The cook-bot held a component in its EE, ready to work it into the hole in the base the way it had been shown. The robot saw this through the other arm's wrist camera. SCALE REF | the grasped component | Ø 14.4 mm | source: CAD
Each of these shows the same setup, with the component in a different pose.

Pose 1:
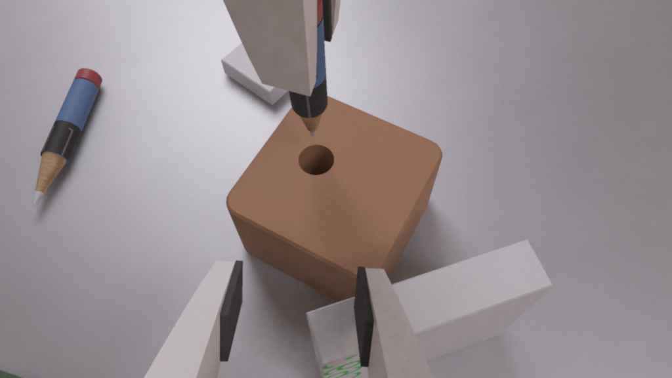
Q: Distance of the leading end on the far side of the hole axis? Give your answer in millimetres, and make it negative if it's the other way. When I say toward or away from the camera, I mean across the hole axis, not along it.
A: +5.3
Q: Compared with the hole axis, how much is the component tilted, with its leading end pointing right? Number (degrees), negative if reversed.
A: +1
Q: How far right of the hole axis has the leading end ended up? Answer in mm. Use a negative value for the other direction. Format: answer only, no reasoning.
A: -0.4
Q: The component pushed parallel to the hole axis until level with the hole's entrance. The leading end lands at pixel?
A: [314, 150]

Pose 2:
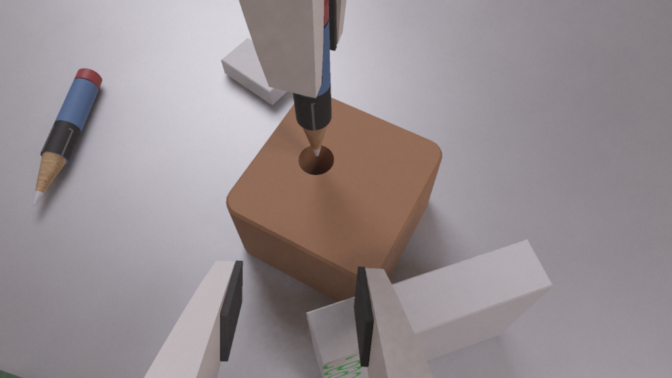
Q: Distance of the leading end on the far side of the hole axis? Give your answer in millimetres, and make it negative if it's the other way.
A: -0.6
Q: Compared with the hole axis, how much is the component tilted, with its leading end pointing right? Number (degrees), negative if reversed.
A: 0
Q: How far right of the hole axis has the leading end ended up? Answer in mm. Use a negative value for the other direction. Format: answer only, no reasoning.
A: +0.5
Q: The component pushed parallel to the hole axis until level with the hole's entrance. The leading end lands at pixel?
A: [317, 160]

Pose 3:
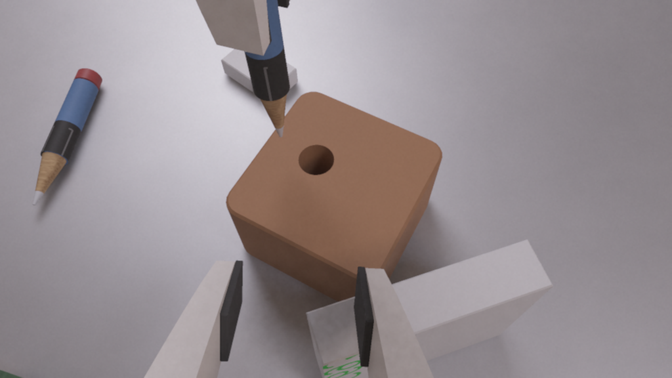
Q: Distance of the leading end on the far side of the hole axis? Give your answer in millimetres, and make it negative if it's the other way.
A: +5.2
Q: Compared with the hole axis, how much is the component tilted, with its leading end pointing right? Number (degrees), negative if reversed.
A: +1
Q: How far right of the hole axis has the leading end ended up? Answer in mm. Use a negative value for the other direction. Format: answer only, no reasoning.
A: -14.2
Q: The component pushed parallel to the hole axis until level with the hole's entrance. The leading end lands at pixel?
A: [284, 154]

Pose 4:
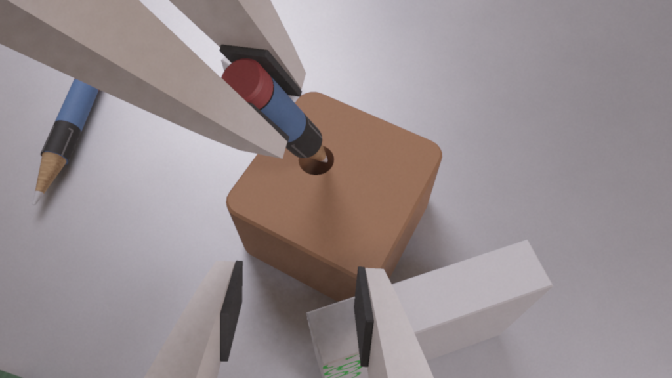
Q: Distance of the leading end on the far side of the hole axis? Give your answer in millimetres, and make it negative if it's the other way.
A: -1.8
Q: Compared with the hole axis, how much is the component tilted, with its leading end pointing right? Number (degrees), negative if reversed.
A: +16
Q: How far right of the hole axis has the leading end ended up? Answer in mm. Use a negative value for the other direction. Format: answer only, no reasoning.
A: +4.3
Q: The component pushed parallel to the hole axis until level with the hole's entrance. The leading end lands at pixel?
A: [326, 162]

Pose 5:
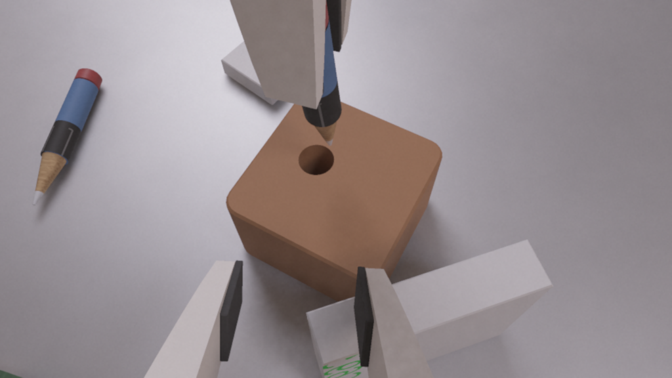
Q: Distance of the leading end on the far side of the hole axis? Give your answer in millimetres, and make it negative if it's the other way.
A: -2.4
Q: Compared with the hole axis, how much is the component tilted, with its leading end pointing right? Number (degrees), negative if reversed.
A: +5
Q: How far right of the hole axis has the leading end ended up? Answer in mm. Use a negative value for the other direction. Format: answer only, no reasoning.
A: +6.5
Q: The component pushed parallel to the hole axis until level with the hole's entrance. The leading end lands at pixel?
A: [330, 163]

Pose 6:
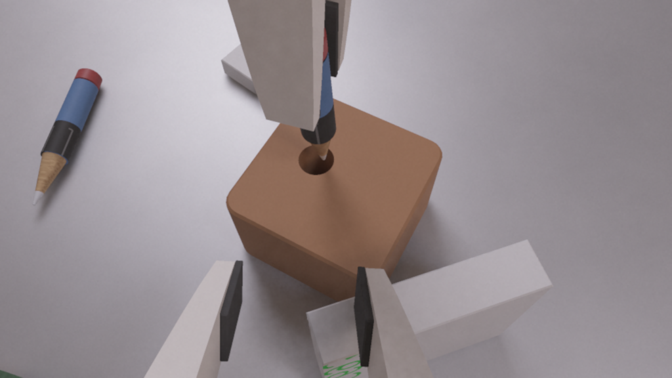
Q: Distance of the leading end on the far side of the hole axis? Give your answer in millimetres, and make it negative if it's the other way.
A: -0.7
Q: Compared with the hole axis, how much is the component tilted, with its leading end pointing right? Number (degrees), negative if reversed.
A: +3
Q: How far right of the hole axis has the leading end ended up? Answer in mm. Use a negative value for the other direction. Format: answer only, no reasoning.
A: +3.4
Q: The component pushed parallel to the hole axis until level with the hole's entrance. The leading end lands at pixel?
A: [323, 160]

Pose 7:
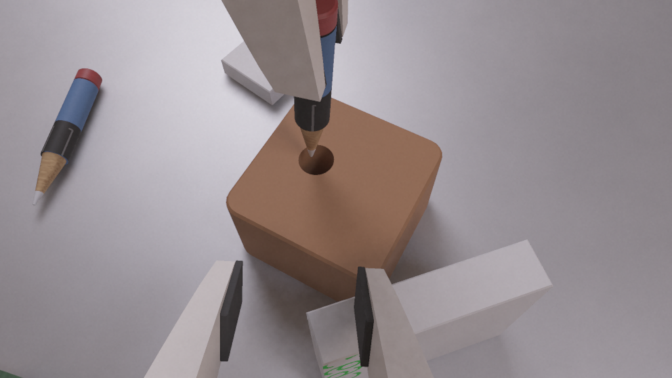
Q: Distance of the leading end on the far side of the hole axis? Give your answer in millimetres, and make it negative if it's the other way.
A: +0.9
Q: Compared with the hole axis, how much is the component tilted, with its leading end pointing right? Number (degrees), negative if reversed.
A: -4
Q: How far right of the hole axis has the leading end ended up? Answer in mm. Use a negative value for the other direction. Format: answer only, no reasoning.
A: -2.1
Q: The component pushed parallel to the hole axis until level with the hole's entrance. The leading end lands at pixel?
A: [311, 158]

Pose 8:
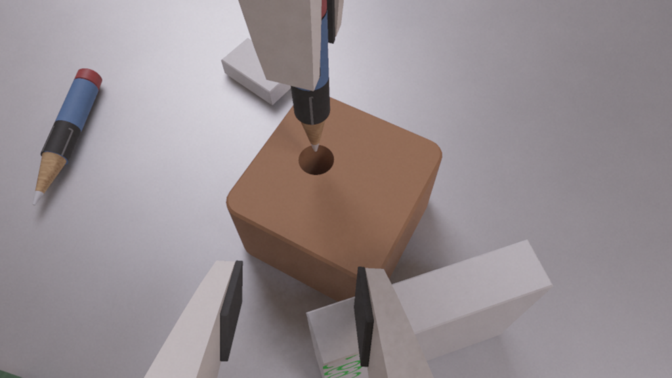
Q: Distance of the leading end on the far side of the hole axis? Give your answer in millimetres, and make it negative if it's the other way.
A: 0.0
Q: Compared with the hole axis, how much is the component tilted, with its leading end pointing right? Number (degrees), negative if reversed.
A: 0
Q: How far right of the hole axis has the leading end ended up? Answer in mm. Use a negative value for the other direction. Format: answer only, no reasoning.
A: 0.0
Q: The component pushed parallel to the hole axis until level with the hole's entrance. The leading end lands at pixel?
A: [316, 159]
